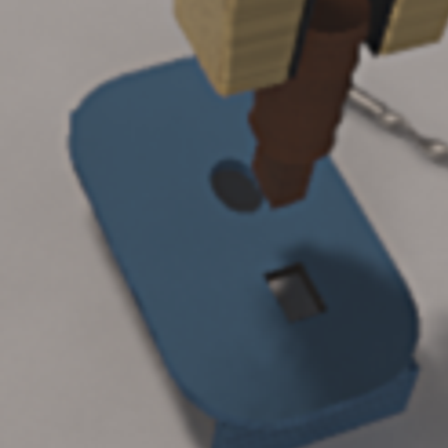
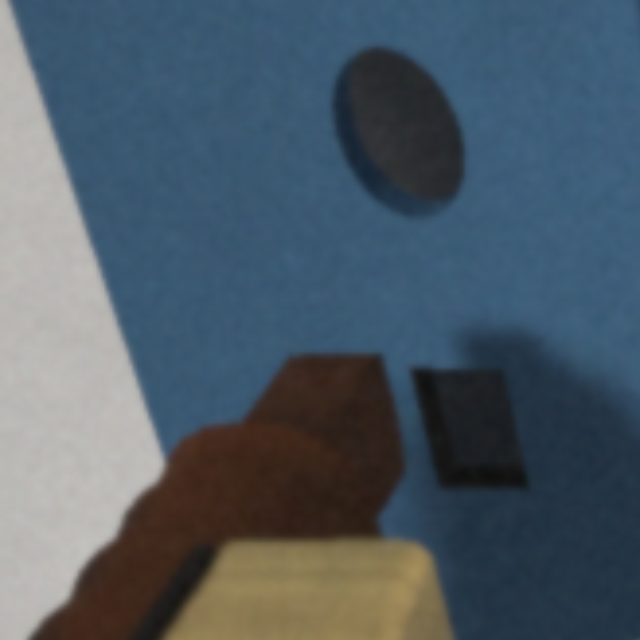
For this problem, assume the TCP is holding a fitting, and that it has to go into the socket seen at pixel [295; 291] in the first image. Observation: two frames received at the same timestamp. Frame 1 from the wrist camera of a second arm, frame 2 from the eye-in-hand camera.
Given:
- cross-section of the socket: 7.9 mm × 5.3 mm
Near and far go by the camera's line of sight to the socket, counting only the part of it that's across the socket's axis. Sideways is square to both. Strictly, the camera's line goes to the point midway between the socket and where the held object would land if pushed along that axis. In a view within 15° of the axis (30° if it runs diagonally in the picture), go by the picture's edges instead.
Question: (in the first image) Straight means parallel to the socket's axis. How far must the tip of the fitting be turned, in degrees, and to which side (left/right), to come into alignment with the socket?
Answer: 2 degrees, right

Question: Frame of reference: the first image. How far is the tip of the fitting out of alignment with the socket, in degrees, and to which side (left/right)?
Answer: 2 degrees, left

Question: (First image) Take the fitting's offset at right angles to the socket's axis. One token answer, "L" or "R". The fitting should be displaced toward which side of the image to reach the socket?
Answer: R

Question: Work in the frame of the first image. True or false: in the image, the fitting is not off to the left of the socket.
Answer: False

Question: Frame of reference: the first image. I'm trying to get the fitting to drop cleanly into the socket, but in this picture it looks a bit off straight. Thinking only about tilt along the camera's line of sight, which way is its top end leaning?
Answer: Away from the camera

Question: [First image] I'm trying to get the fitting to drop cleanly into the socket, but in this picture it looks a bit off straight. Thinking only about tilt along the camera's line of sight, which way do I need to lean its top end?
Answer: Toward the camera

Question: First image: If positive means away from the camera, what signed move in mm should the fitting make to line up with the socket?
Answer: -6.9 mm
